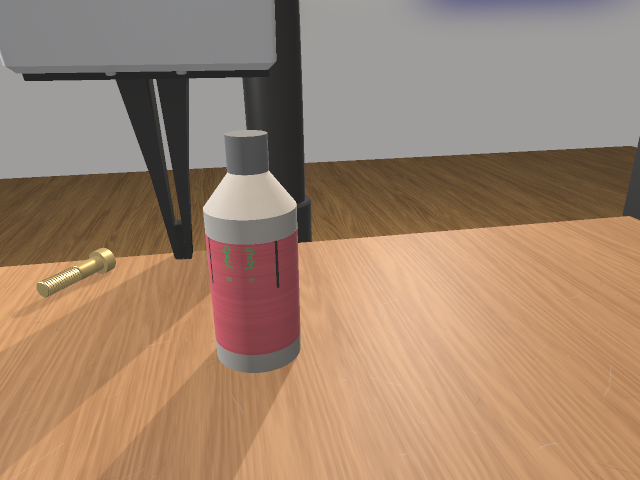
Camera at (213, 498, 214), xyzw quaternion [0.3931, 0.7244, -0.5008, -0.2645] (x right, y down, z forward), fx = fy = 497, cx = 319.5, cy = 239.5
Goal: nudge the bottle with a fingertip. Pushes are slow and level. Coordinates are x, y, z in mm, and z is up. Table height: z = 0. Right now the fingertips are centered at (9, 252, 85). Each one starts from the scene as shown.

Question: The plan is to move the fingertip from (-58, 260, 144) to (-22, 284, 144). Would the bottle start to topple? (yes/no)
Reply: yes

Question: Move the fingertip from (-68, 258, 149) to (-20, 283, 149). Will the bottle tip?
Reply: Yes.

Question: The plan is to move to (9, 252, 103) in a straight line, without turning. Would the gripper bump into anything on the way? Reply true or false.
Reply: false

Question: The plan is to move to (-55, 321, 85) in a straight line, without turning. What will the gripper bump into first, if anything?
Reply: The bottle

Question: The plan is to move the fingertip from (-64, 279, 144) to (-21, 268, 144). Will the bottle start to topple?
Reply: Yes.

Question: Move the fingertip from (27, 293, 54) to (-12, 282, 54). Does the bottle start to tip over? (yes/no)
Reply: no

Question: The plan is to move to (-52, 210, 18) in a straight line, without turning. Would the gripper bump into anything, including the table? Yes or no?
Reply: Yes
